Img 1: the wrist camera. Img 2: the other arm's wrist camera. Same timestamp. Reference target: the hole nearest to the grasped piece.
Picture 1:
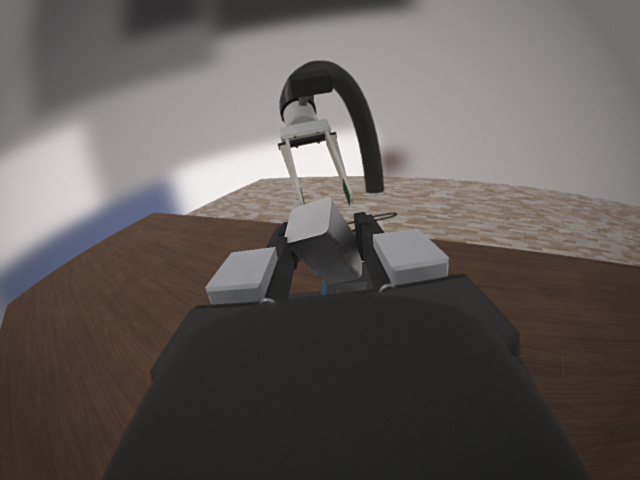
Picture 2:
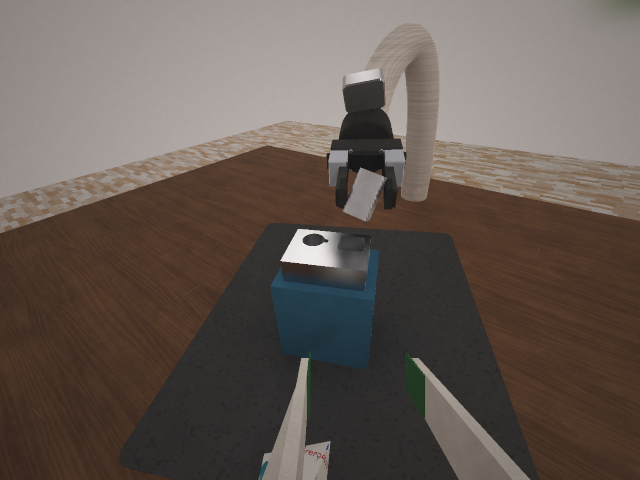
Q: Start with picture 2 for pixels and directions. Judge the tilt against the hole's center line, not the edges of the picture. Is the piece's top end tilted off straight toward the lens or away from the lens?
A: Away from the lens, 20 degrees.
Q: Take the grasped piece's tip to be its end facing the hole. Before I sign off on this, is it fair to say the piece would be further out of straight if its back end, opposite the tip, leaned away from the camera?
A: Yes
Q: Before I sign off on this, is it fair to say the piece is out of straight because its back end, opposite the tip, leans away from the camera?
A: Yes
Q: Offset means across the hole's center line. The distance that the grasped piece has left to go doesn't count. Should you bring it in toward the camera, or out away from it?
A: In toward the camera
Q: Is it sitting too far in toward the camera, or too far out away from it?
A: Too far out away from it
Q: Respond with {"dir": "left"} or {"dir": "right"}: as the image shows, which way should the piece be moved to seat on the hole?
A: {"dir": "left"}
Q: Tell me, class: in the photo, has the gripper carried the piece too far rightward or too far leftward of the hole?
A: It has carried it too far rightward.
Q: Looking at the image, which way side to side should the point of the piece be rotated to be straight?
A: Right
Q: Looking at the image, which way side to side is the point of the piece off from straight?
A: Left
